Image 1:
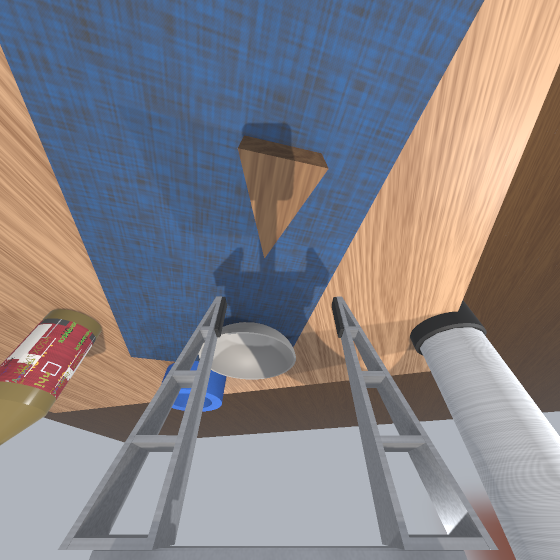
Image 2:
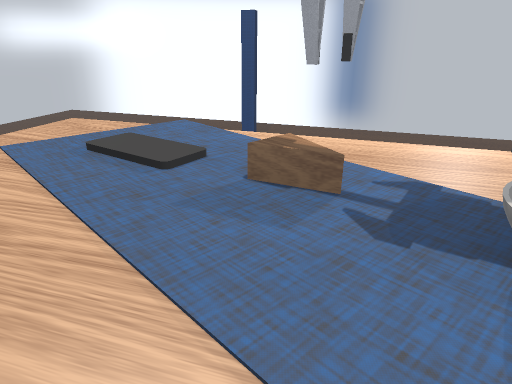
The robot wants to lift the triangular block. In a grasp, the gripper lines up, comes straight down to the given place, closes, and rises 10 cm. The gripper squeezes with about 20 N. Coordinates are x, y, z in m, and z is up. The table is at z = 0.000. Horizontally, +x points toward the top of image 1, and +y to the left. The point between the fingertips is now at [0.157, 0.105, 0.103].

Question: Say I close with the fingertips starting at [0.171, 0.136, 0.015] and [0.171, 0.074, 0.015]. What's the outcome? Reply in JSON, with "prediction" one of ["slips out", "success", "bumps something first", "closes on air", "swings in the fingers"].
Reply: {"prediction": "success"}
